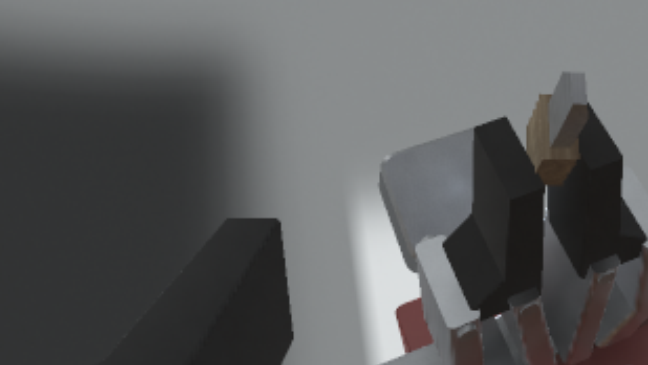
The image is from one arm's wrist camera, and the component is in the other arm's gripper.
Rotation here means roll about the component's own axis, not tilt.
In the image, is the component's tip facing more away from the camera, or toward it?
toward
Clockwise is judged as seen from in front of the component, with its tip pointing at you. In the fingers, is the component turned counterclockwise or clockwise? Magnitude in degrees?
clockwise, 20°
